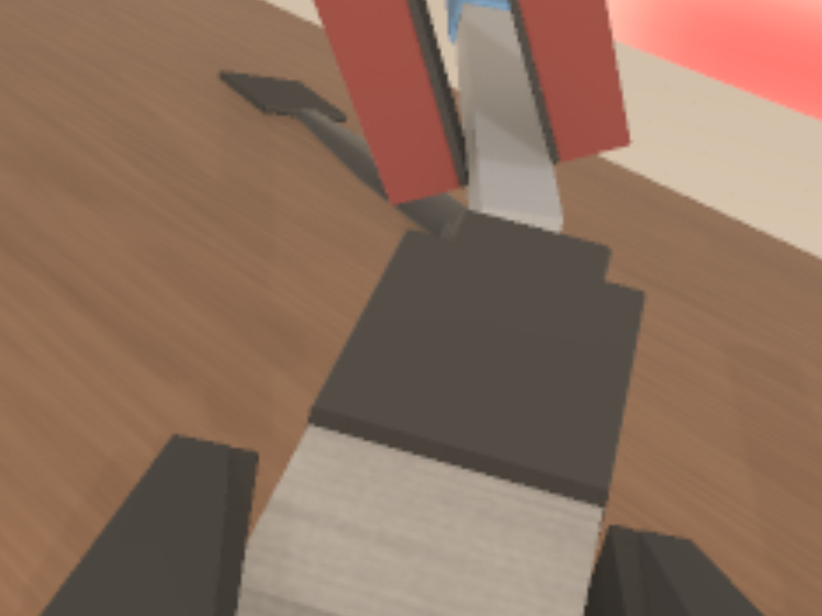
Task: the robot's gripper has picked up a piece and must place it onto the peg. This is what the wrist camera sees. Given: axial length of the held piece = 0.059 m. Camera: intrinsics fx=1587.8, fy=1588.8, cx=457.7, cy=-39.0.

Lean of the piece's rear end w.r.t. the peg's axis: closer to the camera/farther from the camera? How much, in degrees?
5° closer

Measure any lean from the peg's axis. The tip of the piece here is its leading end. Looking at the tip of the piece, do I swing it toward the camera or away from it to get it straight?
Toward

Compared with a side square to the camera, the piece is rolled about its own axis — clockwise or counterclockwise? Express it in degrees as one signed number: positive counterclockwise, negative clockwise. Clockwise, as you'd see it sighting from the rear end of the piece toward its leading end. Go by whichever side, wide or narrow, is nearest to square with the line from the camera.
6

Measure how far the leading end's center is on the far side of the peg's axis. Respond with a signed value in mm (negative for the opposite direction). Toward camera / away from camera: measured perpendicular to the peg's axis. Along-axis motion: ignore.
-4

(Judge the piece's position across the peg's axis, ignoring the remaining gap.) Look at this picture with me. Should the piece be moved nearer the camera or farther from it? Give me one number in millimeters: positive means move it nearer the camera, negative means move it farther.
-4 mm

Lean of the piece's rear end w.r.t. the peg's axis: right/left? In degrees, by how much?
13° left

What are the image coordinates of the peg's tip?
[517, 237]

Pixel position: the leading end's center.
[526, 280]

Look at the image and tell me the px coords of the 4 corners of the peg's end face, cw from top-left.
[482, 206], [563, 219], [552, 266], [472, 254]

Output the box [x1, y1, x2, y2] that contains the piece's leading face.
[441, 206, 613, 353]

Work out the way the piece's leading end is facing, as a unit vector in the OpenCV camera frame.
[0.20, -0.27, 0.94]

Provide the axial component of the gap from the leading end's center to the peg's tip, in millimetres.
16

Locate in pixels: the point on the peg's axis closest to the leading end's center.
[528, 312]

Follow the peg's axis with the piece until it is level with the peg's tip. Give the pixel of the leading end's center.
[515, 206]

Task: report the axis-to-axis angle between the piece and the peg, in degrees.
13
